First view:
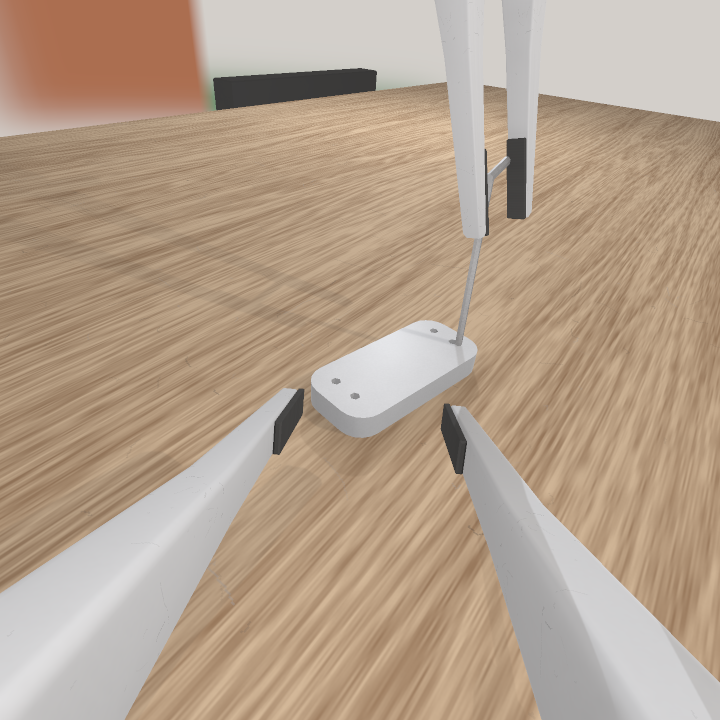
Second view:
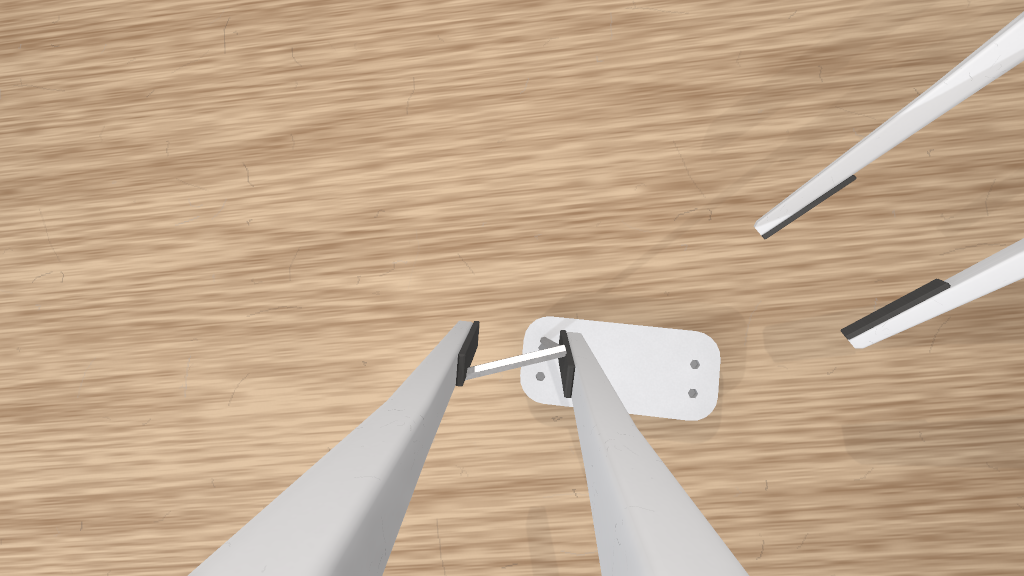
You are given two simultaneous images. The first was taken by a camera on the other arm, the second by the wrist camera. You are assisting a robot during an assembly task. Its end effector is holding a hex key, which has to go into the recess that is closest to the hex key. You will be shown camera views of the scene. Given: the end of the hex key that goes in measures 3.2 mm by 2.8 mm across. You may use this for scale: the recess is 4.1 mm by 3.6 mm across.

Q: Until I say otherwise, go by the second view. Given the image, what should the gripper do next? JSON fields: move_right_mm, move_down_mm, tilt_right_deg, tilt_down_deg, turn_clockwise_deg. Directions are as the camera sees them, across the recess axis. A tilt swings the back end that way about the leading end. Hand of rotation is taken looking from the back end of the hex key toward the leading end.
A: {"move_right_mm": -0.2, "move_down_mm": 3.2, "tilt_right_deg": -3, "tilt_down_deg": 0, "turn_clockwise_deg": 19}

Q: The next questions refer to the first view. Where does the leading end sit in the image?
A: (458, 344)

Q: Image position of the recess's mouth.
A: (452, 341)

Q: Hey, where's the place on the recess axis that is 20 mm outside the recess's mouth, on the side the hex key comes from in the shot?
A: (460, 304)

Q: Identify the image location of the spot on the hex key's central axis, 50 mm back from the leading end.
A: (477, 243)

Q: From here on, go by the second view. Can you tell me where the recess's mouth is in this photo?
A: (543, 348)

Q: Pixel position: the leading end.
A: (543, 340)

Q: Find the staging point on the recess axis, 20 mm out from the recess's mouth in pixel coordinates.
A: (542, 350)

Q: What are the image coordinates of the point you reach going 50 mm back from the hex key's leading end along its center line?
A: (552, 346)

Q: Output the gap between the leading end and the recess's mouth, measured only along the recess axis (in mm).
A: 0.2 mm

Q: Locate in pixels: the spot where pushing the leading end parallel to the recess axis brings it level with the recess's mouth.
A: (543, 340)

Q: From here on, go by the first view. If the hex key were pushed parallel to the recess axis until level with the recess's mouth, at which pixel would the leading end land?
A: (458, 344)

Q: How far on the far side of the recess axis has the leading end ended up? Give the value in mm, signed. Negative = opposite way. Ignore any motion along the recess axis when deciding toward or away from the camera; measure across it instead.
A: -1.6
